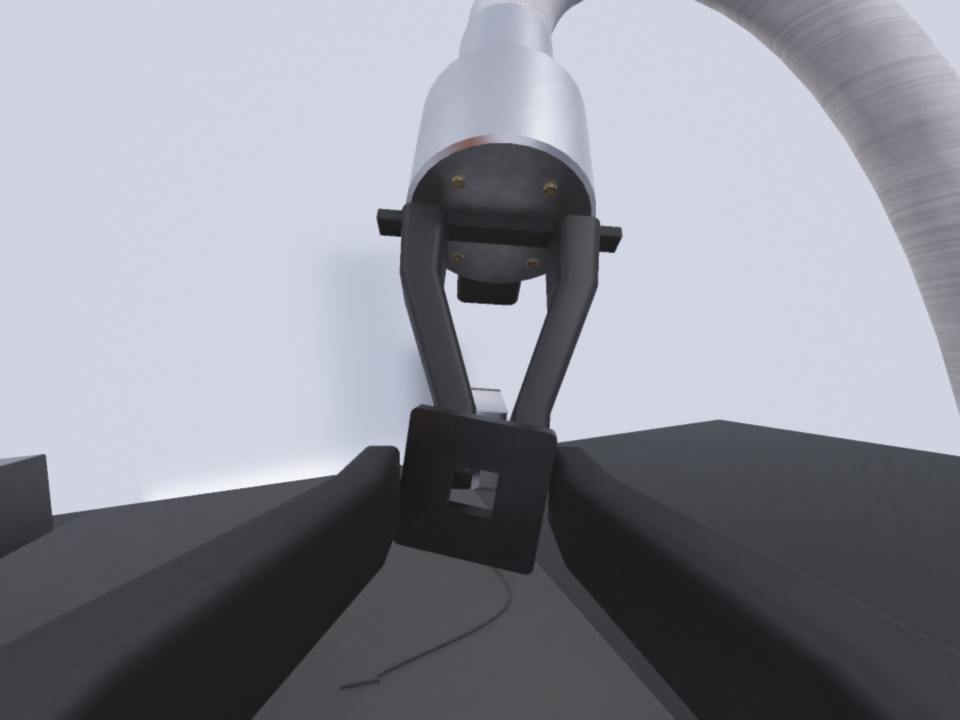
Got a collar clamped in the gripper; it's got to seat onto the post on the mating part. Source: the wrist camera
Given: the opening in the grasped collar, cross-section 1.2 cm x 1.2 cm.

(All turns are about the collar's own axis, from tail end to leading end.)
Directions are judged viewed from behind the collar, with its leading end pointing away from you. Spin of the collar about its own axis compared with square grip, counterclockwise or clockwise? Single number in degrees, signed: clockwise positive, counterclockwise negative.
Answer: 8.5
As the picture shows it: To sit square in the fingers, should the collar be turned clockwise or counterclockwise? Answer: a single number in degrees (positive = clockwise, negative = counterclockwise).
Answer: -8.5
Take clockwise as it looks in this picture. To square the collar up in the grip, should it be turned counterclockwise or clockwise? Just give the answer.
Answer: counterclockwise
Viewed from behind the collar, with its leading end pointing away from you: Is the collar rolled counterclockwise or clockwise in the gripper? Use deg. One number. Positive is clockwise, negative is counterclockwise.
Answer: 8.5
